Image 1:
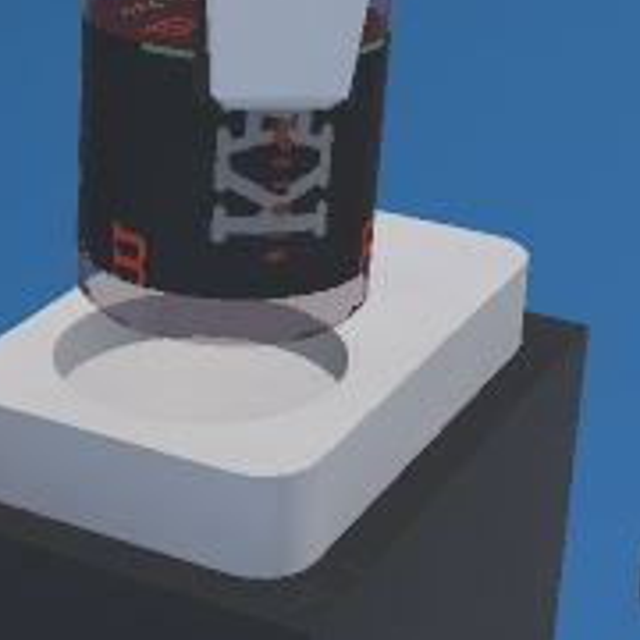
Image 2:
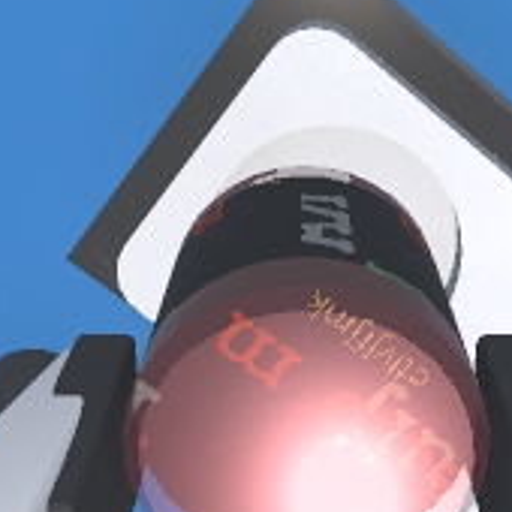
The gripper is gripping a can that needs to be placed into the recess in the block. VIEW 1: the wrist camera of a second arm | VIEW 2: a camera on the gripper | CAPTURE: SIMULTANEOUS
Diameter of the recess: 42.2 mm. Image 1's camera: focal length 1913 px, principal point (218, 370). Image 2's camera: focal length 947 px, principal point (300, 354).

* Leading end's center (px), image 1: (221, 295)
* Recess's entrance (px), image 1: (201, 353)
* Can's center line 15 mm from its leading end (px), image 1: (227, 191)
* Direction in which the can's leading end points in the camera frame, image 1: [-0.05, 0.91, 0.40]
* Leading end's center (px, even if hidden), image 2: (304, 290)
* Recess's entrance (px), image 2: (331, 256)
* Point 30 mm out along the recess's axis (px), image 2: (328, 325)
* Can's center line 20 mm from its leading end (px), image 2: (305, 347)
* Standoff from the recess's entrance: 10.8 mm
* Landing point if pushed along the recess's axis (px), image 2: (307, 267)
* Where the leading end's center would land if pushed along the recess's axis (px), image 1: (220, 365)
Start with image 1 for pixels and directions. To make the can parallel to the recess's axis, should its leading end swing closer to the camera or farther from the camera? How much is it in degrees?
3° farther
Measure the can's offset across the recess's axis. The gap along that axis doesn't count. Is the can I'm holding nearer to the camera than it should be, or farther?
It's nearer than it should be.
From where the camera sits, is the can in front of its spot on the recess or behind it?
in front
